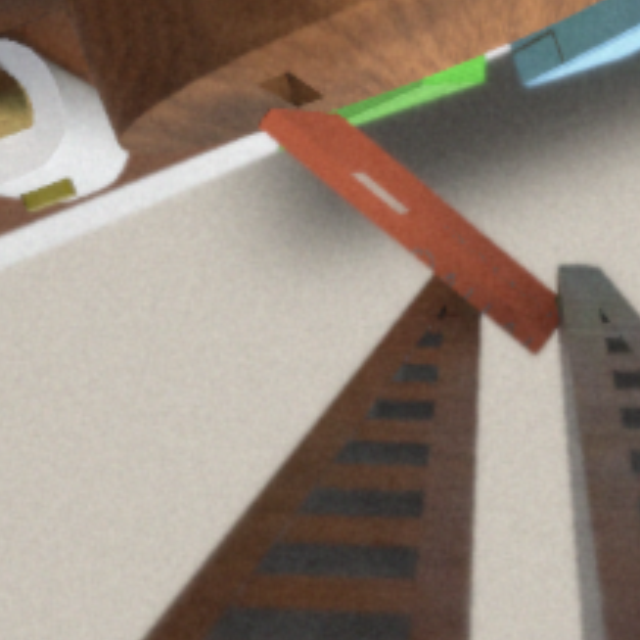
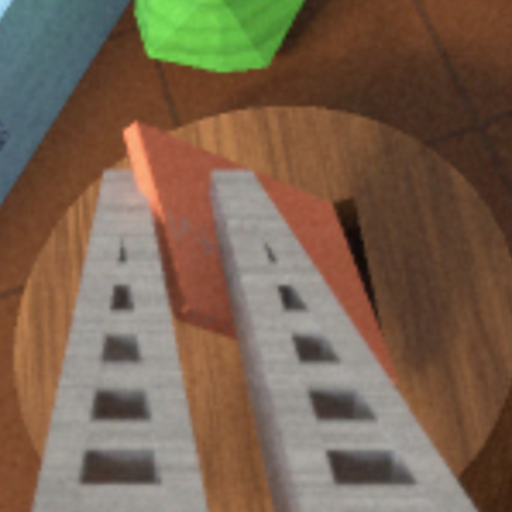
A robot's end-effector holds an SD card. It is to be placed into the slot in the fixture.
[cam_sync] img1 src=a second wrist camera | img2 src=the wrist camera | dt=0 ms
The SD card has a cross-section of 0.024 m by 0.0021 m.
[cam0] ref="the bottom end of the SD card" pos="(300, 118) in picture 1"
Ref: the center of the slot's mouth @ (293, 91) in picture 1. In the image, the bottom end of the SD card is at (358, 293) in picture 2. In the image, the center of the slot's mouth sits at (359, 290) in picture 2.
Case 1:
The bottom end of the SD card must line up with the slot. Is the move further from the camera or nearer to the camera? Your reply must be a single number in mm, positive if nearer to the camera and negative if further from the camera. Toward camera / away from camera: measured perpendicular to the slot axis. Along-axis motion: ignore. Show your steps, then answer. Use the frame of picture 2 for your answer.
Picture 2: leading end at (358, 293), slot at (359, 290)
Picture 1: leading end at (300, 118), slot at (293, 91)
Let g be the gap along the axis, d the offset away from picture 2's camera, and s the offset to the right in picture 2
s ≈ -0.2 mm
In picture 2 it looks -0.2 mm out along the axis: 0.5 g + 0.87 d = -0.2
In picture 1 it looks 2.6 mm out along the axis: 0.99 g + 0.13 d + 0.04 s = 2.6
Solving: g = 2.9 mm, d = -1.9 mm
=> -1.9
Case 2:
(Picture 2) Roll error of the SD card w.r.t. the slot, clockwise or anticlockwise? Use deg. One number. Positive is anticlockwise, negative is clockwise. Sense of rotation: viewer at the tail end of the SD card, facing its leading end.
+8
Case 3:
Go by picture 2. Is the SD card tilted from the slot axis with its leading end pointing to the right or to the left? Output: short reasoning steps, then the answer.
Leading end at (358, 293)
30 mm back along its center line: (167, 220)
If it were straight, that would be at (299, 149)
The difference has a component of 151.1 px to the left
At about 9.96 px/mm, that's 151.1 / 9.96 = 15.2 mm
Its tail end leans asin(15.2 / 30) = 30° that way, so its leading end points to the right
=> right
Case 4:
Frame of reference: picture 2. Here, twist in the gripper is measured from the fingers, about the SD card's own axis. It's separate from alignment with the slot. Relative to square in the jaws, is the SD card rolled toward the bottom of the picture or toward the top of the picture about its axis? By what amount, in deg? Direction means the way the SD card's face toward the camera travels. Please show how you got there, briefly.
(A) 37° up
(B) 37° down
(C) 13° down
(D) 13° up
Across its leading end, its midline runs from (351, 298) to (365, 288)
Square in the fingers, that would run from (350, 296) to (365, 290)
So it's rolled about 13° toward the top of the picture
=> D
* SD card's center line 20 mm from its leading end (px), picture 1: (459, 250)
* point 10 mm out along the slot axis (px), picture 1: (330, 187)
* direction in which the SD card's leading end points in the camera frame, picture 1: [-0.77, -0.64, 0.02]
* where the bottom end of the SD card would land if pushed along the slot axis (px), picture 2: (363, 305)
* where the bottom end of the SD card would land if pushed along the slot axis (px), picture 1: (289, 89)
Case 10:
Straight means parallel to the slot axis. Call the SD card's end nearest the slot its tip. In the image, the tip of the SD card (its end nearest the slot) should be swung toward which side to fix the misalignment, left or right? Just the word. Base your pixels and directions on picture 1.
right
